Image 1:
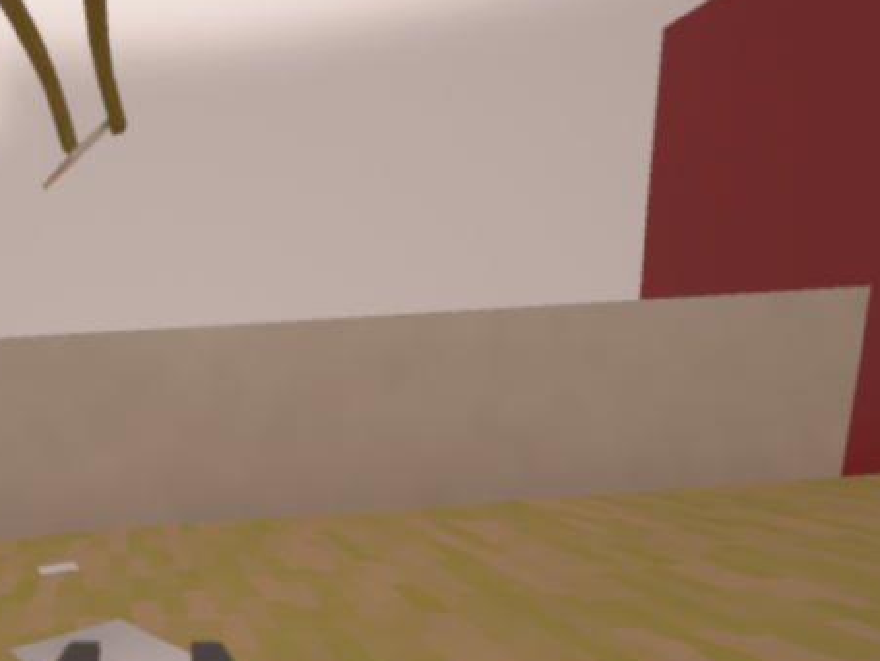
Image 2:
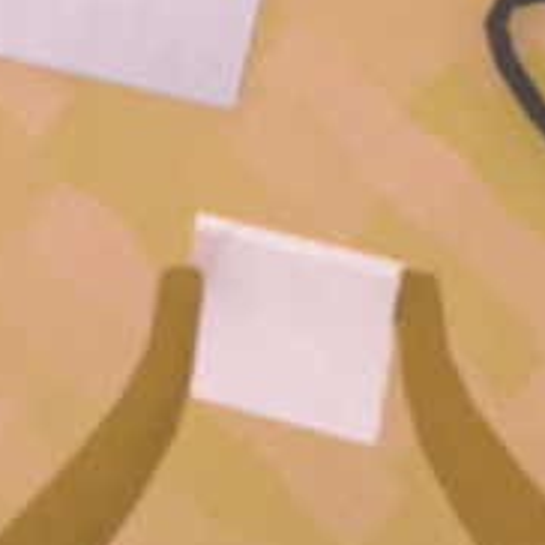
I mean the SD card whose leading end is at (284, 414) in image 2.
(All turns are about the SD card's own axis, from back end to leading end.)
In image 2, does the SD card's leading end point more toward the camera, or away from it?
Away
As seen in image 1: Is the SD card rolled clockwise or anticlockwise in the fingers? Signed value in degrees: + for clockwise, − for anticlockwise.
-15
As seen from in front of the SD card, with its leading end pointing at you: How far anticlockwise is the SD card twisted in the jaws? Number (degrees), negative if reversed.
15
